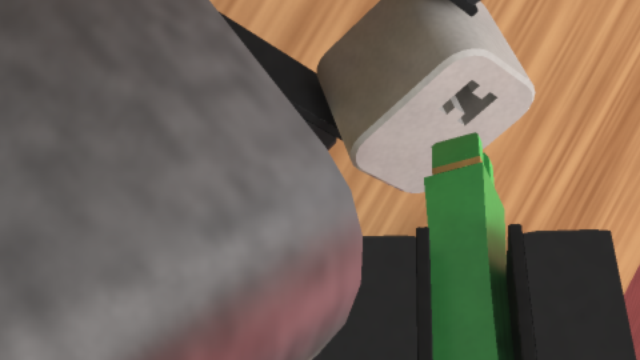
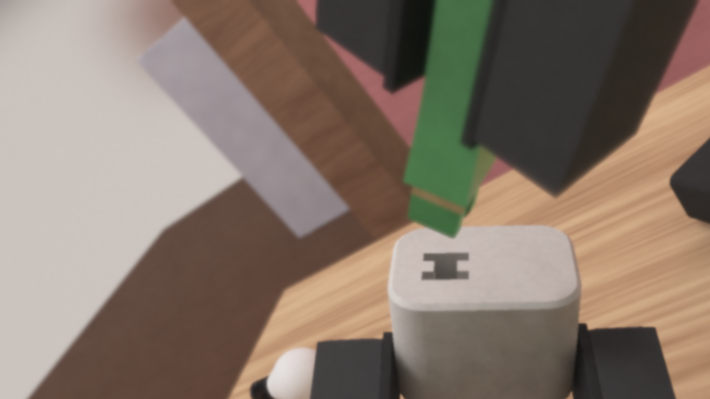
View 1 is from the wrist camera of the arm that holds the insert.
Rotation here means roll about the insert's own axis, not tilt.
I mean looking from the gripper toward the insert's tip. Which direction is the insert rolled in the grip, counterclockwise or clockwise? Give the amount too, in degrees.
18° counterclockwise

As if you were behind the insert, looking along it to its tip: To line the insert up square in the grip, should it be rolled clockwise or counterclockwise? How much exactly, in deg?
18° clockwise

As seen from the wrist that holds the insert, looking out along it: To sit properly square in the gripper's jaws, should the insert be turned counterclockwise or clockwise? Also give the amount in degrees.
18° clockwise
